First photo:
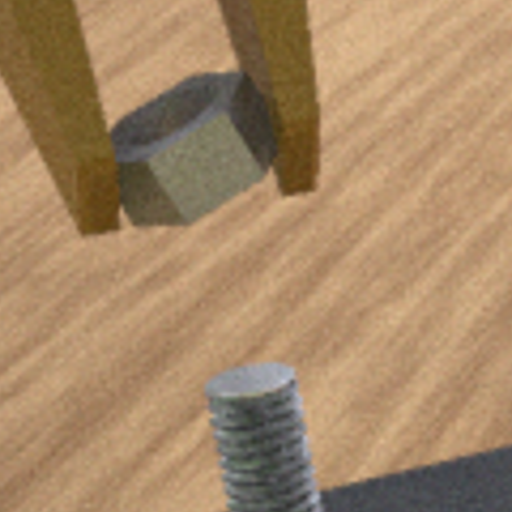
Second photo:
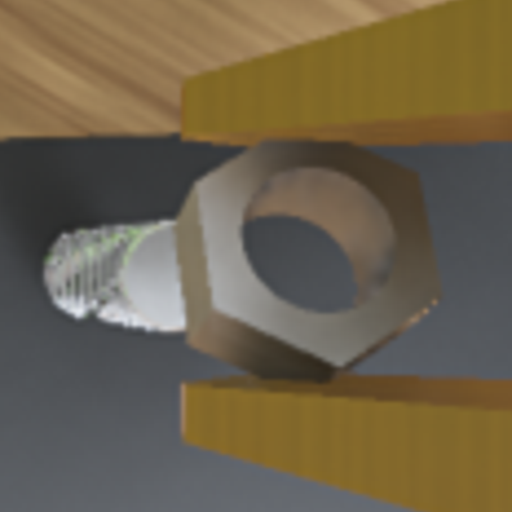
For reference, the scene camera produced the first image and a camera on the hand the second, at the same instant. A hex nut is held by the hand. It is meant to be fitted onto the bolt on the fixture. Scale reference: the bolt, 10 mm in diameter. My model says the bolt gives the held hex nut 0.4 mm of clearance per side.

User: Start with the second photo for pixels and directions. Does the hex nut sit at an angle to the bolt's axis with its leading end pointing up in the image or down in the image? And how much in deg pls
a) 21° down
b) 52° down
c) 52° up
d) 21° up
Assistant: a
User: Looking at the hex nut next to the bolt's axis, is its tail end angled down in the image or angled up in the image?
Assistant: up
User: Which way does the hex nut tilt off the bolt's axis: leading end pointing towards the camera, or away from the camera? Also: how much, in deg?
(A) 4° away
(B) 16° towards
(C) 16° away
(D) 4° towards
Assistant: A
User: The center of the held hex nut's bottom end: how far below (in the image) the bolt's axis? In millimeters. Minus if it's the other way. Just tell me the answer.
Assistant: 0.0
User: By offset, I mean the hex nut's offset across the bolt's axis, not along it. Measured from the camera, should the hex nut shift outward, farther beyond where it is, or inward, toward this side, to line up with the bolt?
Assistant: Inward
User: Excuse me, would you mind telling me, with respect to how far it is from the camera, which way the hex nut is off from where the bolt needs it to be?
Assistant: Too far from the camera
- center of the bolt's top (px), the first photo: (249, 377)
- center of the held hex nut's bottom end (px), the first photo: (211, 182)
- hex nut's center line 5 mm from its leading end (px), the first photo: (186, 143)
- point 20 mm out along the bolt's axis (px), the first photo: (215, 198)
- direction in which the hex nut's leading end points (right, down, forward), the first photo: [0.40, 0.79, 0.47]
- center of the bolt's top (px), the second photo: (175, 276)
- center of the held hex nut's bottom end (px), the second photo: (285, 281)
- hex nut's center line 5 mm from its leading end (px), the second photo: (304, 257)
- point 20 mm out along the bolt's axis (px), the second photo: (249, 279)
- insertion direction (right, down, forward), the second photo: [-0.13, 0.00, 0.99]
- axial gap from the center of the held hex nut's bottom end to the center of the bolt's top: 21.2 mm
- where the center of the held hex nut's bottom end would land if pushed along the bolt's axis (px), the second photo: (201, 277)
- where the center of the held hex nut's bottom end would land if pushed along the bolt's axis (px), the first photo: (247, 371)
